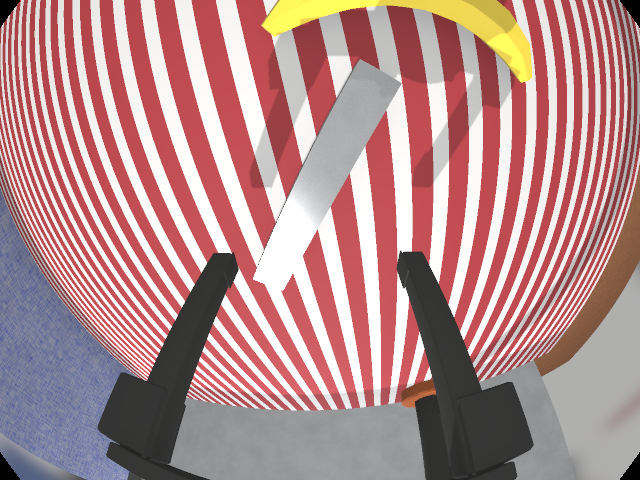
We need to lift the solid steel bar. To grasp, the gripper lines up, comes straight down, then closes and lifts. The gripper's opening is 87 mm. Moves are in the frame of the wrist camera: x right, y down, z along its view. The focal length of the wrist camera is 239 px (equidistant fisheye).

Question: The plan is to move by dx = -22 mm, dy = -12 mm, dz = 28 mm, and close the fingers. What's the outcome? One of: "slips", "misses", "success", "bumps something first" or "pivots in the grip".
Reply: pivots in the grip

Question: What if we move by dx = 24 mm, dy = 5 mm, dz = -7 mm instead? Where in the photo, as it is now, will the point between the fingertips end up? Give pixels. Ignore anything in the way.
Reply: (363, 272)
